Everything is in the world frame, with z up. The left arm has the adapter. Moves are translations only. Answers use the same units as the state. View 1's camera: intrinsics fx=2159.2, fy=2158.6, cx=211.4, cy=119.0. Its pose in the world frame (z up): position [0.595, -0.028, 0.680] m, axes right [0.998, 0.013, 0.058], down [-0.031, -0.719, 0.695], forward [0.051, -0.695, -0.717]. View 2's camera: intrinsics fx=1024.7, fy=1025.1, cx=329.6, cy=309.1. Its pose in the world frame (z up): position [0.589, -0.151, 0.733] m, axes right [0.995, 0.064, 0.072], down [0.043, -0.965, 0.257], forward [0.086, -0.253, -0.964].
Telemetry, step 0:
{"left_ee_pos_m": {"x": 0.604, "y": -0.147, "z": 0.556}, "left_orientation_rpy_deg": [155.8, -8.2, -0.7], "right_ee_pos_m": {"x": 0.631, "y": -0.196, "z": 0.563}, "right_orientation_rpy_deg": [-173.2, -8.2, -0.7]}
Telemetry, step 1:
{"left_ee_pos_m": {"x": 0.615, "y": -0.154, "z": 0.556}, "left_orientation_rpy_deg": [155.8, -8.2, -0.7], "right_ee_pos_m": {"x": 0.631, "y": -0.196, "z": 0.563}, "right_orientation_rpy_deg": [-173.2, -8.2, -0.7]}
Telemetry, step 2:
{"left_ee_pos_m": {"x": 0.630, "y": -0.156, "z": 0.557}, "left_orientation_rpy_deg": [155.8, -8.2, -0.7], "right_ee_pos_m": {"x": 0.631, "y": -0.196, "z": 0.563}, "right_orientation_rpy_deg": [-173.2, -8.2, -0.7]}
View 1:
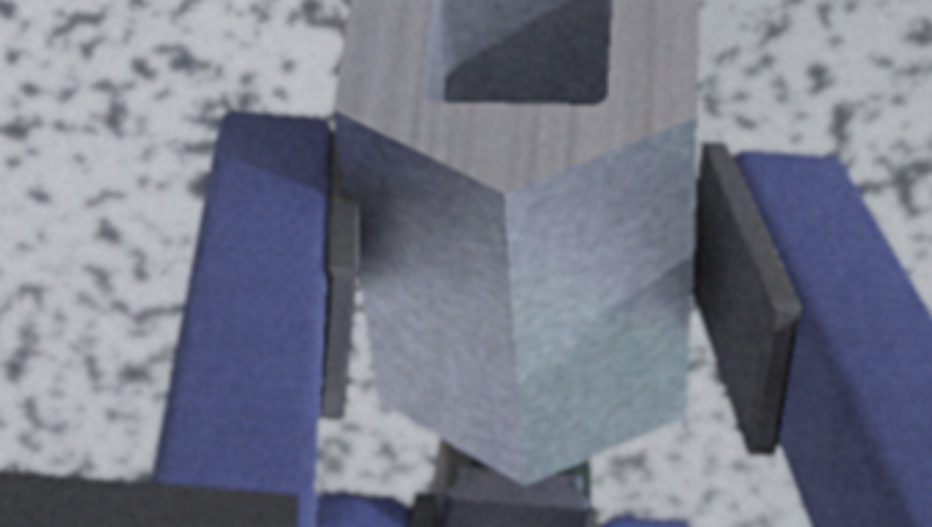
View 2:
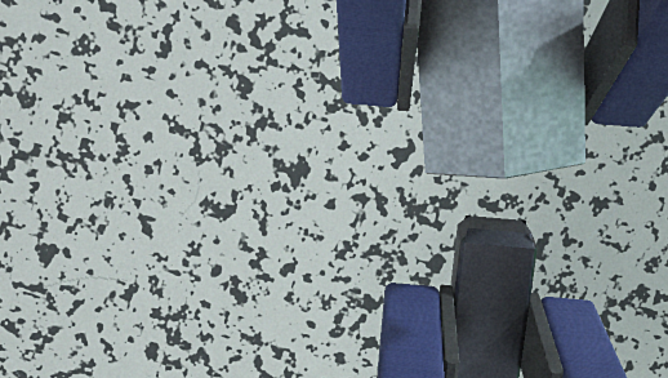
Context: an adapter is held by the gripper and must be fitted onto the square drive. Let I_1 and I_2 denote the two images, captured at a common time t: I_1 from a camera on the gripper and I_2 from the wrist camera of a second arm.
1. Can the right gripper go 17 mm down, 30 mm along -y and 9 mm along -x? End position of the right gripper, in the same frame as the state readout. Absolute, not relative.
{"x": 0.622, "y": -0.226, "z": 0.546}
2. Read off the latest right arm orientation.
[-173.2, -8.2, -0.7]
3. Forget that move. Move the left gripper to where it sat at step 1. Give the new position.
{"x": 0.615, "y": -0.154, "z": 0.556}
